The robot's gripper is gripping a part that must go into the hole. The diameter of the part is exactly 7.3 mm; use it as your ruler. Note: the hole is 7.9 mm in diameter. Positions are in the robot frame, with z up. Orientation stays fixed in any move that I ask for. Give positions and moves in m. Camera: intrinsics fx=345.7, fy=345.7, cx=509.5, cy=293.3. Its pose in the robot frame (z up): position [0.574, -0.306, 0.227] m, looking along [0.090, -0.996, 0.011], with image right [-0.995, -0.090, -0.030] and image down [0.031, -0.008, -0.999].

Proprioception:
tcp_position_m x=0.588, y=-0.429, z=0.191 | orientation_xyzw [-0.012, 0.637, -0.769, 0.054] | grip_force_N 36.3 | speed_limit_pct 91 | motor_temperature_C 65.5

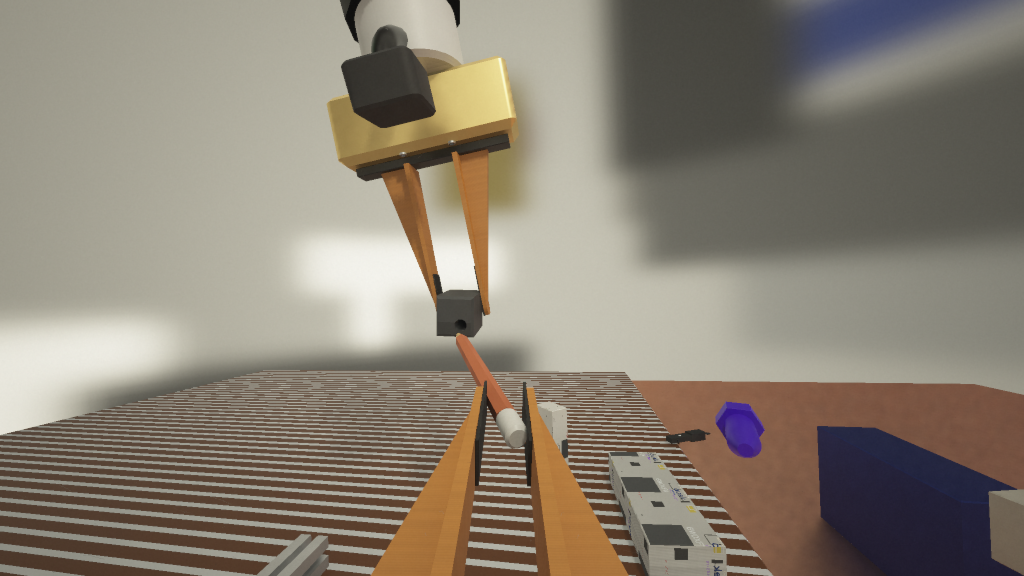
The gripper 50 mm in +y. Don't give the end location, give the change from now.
x=0.000, y=0.050, z=0.000
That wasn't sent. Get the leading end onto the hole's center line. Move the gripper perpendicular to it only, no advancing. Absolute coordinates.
x=0.588, y=-0.429, z=0.194
